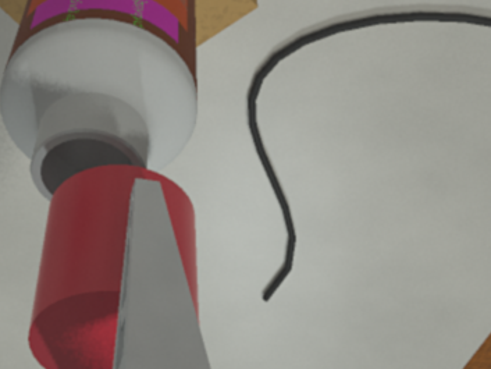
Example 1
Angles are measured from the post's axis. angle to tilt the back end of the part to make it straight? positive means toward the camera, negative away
+2°
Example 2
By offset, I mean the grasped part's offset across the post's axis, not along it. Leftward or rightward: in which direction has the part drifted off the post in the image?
Rightward
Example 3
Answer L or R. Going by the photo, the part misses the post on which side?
R
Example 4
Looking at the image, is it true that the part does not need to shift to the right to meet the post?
Yes
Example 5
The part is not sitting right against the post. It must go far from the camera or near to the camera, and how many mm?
Near to the camera, by 1.1 mm.
